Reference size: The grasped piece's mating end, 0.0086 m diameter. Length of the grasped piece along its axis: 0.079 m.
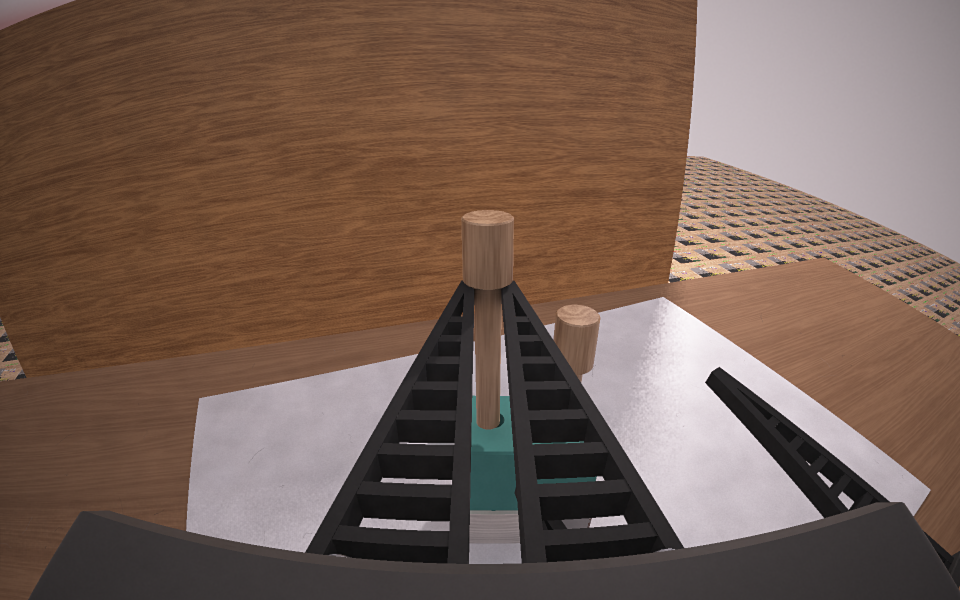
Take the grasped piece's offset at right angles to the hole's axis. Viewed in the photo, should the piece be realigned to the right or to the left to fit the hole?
Right
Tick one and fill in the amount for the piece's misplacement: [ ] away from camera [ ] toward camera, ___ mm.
Toward camera, 8.0 mm
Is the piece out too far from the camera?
No
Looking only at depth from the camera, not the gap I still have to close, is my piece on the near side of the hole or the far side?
It's on the near side.
